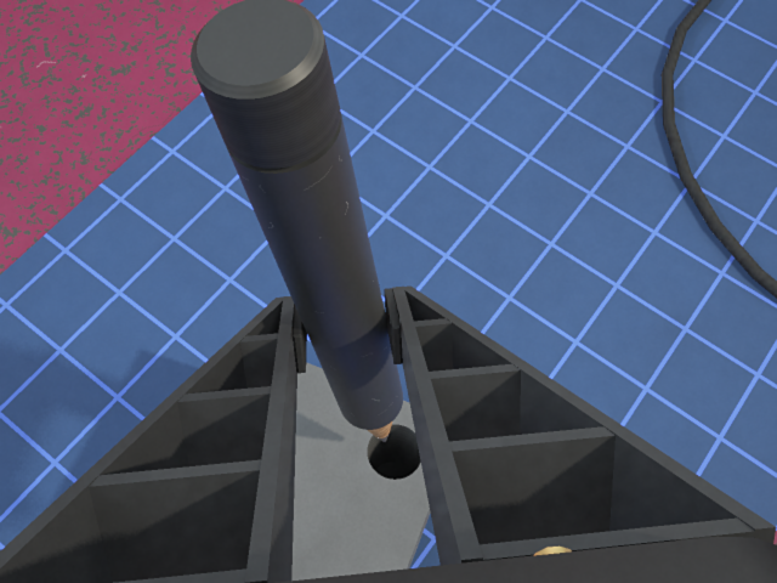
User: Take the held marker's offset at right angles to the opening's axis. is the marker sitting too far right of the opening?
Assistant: no
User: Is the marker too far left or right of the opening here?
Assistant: left
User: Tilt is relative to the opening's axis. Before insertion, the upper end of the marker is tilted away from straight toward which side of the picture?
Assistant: Left
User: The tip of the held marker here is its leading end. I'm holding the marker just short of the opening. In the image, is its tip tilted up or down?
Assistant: Down
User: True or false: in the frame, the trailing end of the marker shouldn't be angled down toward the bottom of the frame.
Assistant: False
